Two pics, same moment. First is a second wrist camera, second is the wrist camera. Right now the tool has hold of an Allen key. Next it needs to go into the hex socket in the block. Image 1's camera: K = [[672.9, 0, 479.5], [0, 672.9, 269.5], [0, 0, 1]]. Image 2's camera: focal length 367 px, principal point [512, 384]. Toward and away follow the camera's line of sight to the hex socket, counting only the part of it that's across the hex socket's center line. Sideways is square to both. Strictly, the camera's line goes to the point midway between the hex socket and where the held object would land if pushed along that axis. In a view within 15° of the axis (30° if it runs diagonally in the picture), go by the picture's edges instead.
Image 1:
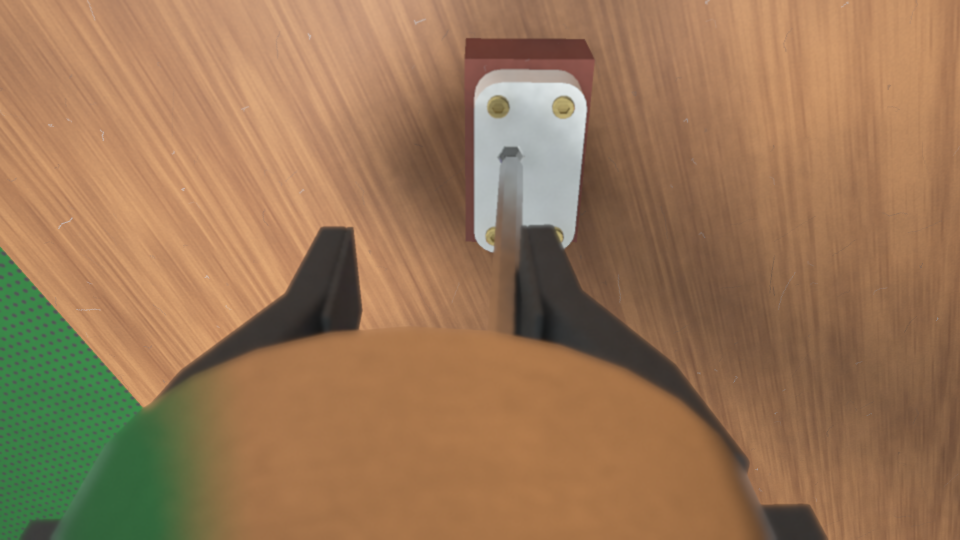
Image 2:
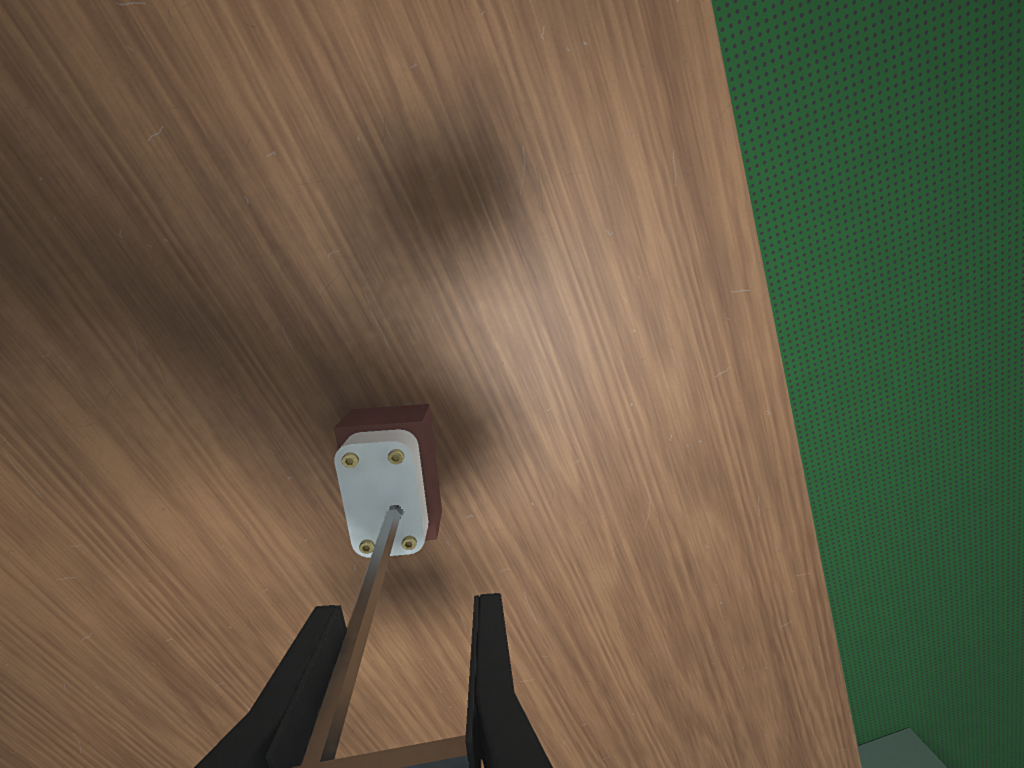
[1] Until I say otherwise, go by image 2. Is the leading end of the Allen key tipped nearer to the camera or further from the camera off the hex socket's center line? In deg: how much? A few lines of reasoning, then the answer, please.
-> If it were straight, the Allen key would be seen about 38° from end-on
It's seen about 35° from end-on
Its rear end leans 38 - 35 = 3° nearer to the camera, so its leading end points further from the camera
Answer: further, 3°
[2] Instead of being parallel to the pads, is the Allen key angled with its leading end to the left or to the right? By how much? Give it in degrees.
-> left, 5°
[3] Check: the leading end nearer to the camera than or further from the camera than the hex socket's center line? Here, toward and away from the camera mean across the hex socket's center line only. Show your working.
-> Image 2: leading end at [392, 515], hex socket at [395, 512]
Image 1: leading end at [511, 165], hex socket at [511, 157]
Let g be the gap along the axis, d the offset away from image 2's camera, and s the offset to the right in image 2
s ≈ -0.4 mm
In image 2 it looks 1.1 mm out along the axis: 0.61 g + 0.8 d = 1.1
In image 1 it looks 2.0 mm out along the axis: 0.41 g - 0.77 d - 0.48 s = 2.0
Solving: g = 2.9 mm, d = -0.8 mm
Answer: nearer
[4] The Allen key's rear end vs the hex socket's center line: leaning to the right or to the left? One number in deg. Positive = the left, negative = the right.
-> -2
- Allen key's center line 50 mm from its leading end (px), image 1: [506, 290]
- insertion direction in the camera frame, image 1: [0.00, -0.55, 0.83]
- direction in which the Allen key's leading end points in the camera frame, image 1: [0.06, -0.58, 0.82]
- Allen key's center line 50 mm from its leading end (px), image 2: [350, 653]
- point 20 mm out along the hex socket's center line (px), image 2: [379, 553]
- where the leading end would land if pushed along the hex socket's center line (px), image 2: [394, 510]
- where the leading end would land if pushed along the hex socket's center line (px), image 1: [511, 160]
